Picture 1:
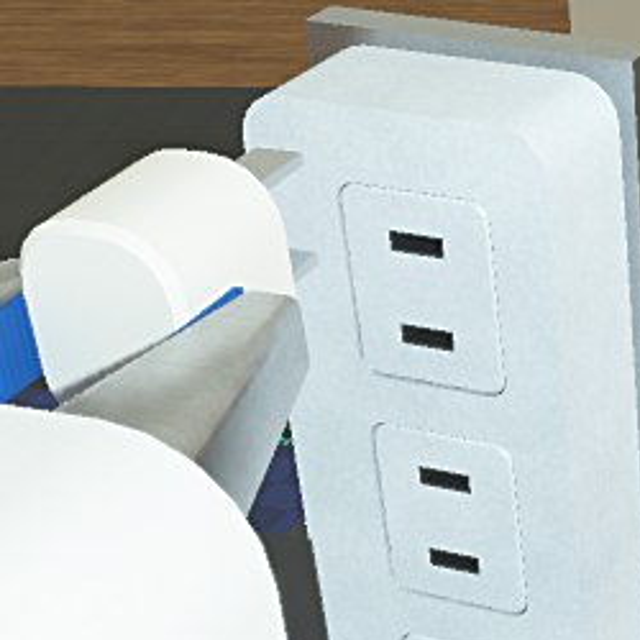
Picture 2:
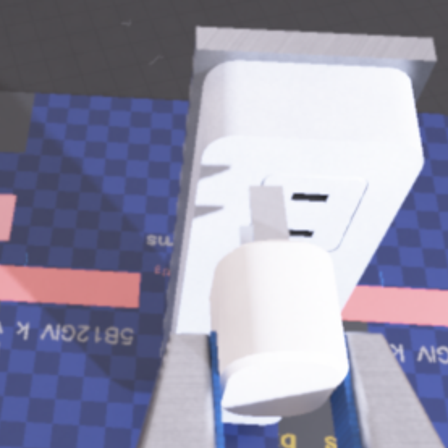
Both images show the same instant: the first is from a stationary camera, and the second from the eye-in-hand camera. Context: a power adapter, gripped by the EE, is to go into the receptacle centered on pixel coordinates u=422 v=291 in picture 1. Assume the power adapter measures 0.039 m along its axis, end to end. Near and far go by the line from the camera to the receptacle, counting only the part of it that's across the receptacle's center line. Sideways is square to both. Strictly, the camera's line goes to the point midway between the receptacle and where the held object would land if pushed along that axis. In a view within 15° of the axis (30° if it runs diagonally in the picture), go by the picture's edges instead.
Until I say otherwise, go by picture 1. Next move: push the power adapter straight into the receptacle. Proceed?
Not yet. Tilt the power adapter's back end 2° toward the top of the picture and 3° away from the viewer, pivoting on its leading end. Move the power adapter 1.8 cm toward the bottom of the picture and 0.1 cm toward the viewer. Then push it straight in.
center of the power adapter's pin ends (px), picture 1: (289, 204)
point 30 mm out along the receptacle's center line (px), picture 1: (288, 396)
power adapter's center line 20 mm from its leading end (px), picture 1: (200, 272)
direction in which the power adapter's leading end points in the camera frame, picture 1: [0.31, -0.53, 0.79]
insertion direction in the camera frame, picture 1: [0.37, -0.52, 0.77]
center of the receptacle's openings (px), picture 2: (302, 215)
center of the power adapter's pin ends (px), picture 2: (259, 207)
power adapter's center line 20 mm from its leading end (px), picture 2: (268, 296)
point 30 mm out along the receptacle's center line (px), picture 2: (310, 340)
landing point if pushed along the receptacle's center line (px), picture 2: (258, 172)
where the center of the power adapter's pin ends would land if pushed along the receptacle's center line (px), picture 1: (327, 179)
